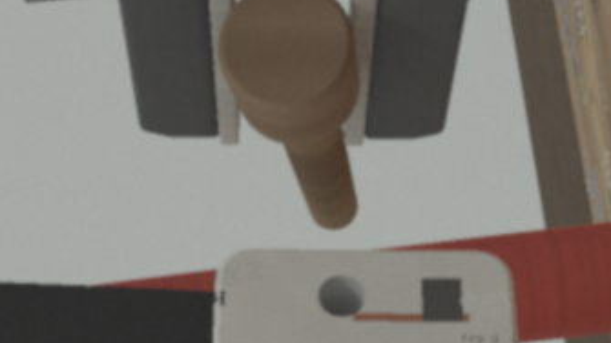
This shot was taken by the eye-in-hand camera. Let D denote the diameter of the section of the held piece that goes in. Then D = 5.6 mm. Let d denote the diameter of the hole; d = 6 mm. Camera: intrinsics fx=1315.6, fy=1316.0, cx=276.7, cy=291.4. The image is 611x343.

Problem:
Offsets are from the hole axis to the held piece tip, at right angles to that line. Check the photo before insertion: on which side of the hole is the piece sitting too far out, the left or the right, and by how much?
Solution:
The left, 1.7 mm
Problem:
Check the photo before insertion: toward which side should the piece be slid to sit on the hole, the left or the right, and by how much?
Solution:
The right, 1.7 mm
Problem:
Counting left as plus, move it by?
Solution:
-1.7 mm
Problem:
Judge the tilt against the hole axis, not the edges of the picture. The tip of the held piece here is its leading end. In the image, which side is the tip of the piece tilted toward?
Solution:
Right
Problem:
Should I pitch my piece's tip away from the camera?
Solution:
No.
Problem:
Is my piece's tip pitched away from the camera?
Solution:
Yes.
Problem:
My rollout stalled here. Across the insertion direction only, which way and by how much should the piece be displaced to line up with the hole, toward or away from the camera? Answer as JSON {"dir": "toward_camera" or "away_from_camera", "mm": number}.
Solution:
{"dir": "toward_camera", "mm": 1.2}
